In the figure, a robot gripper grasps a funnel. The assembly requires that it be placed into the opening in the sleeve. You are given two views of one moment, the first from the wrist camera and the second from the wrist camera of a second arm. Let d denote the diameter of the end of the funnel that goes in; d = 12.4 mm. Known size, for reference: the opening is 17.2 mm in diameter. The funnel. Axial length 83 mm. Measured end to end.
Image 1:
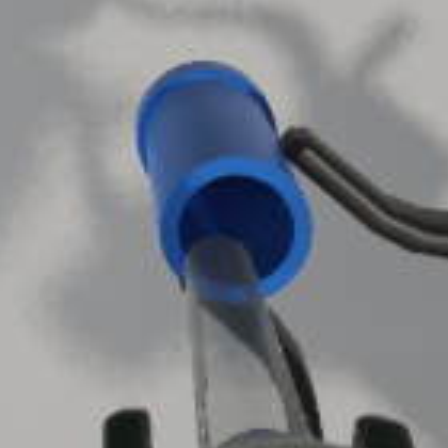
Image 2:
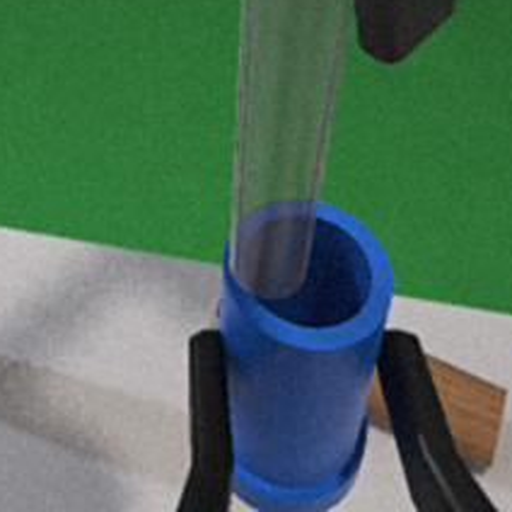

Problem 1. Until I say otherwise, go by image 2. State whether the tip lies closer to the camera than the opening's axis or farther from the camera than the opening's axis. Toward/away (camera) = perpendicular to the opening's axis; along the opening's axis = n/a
Closer
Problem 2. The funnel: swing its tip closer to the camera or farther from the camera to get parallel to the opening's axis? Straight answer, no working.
Farther
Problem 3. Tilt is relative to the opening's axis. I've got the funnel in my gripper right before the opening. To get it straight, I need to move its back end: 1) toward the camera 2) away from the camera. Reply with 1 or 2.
1
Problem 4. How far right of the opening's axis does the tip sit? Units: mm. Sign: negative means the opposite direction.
-5.2
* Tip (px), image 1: (218, 268)
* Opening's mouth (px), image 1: (236, 230)
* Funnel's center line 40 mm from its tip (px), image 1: (252, 434)
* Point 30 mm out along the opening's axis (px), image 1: (273, 347)
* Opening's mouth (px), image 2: (307, 267)
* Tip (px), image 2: (267, 266)
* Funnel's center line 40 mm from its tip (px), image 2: (296, 13)
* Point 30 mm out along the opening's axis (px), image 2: (332, 102)
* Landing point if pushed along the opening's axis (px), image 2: (266, 274)
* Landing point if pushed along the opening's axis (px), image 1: (216, 262)
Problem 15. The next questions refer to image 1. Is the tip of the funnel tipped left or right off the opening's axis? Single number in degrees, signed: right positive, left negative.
+1
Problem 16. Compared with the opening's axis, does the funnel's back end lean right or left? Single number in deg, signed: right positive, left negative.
-1
